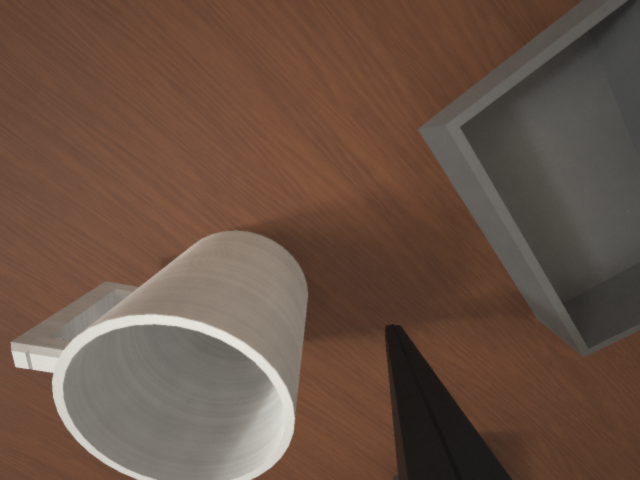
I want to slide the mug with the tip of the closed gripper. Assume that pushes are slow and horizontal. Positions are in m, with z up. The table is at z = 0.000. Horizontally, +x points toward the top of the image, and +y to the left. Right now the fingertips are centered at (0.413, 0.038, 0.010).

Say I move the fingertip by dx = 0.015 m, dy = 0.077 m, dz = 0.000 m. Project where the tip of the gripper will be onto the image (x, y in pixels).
(266, 306)

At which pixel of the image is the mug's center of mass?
(212, 326)

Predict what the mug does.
It slides along with almost no turn.

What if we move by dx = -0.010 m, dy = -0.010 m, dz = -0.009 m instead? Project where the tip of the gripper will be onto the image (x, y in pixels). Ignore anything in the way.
(402, 332)
